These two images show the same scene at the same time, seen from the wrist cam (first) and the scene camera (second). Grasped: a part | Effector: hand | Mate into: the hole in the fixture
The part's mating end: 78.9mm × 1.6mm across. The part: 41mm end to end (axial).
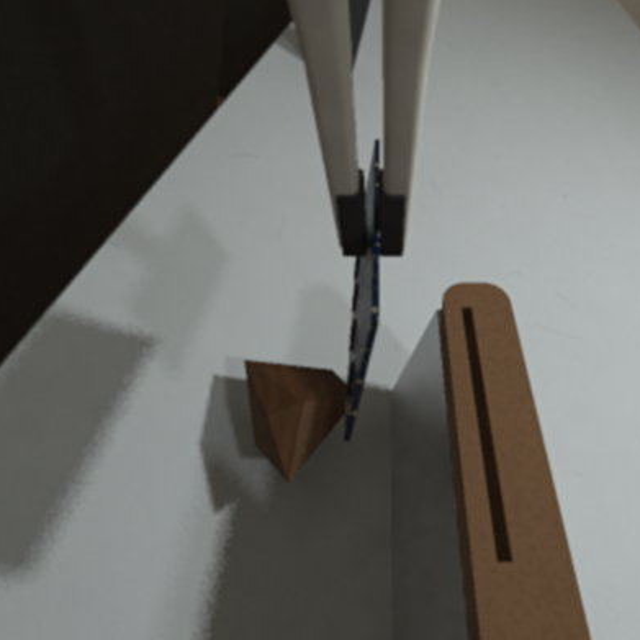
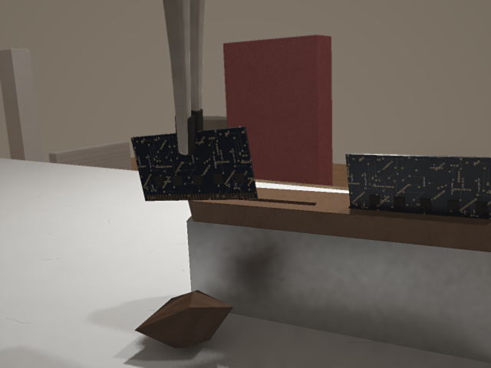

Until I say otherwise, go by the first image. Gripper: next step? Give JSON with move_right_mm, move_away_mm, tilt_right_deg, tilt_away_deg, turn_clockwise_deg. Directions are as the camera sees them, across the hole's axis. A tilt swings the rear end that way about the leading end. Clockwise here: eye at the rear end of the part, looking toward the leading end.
{"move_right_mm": 40.0, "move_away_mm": -13.1, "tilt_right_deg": -10, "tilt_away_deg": -6, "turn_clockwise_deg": 0}

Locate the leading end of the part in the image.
x=353, y=321

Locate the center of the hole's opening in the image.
x=481, y=409

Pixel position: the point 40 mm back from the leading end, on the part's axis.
x=376, y=210

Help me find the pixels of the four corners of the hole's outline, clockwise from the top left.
x=461, y=306, x=471, y=306, x=512, y=561, x=497, y=561

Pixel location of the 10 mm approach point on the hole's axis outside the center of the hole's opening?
x=486, y=391

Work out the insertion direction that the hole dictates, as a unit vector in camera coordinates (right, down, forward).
[0.00, 0.74, 0.67]

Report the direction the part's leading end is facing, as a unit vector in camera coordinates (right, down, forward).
[-0.18, 0.78, 0.59]

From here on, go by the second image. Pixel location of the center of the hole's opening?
x=256, y=199

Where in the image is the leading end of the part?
x=198, y=200

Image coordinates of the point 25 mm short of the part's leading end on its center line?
x=190, y=159

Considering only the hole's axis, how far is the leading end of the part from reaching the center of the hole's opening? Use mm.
20.1 mm

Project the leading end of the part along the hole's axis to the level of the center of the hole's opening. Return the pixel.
x=205, y=228

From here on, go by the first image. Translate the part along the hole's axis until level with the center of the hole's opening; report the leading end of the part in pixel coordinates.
x=356, y=361

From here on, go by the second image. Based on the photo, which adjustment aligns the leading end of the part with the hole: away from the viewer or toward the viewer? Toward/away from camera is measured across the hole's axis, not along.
Away

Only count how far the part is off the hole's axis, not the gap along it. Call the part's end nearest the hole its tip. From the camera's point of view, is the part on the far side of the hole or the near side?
The near side
